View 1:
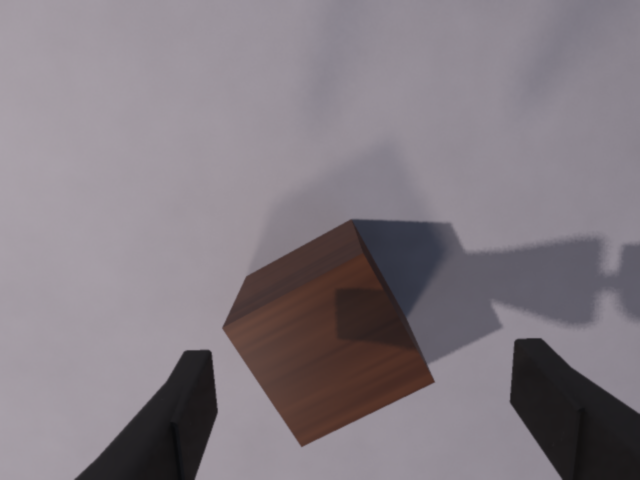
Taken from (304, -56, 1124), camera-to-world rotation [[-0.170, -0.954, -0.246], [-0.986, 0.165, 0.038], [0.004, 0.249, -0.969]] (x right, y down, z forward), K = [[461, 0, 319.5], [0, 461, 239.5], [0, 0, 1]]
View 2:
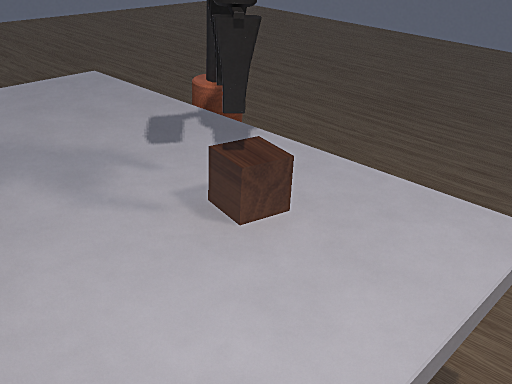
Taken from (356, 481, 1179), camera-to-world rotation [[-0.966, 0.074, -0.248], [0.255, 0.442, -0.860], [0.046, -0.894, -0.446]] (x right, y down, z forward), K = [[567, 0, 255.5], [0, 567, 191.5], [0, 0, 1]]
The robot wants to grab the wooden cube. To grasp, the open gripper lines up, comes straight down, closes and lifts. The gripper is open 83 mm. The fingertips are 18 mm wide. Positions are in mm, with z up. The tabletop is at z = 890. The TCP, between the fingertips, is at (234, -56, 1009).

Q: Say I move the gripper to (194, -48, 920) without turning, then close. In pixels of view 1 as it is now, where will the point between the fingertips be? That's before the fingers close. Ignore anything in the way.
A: (339, 353)

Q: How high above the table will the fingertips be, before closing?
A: 30 mm

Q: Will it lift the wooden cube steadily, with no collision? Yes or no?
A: Yes

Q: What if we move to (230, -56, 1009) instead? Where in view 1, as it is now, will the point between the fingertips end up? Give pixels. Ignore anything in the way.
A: (365, 388)

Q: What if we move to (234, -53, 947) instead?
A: (340, 298)

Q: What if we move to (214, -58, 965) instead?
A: (363, 359)
